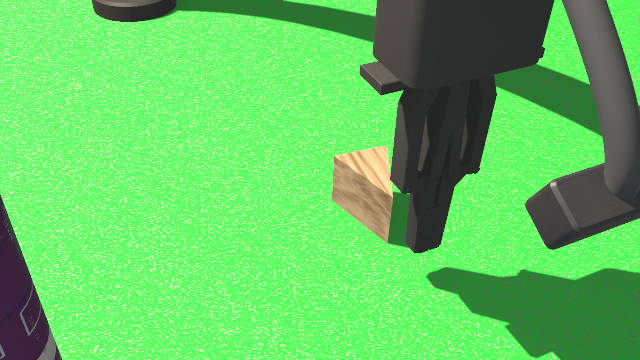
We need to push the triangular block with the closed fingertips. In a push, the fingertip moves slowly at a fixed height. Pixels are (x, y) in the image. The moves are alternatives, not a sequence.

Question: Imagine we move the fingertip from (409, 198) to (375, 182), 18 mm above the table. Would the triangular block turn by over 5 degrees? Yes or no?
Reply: Yes

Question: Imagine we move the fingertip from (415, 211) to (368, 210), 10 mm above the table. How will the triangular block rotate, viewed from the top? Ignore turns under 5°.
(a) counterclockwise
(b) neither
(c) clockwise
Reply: c

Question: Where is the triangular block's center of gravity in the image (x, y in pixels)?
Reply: (368, 188)

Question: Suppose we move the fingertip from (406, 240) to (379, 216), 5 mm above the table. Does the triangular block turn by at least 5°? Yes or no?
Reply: Yes

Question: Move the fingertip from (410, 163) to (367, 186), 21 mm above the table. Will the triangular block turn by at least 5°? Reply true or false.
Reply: true

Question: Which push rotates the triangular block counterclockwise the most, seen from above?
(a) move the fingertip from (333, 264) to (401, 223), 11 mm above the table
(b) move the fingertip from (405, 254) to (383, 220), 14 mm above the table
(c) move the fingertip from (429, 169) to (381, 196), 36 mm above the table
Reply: (a)
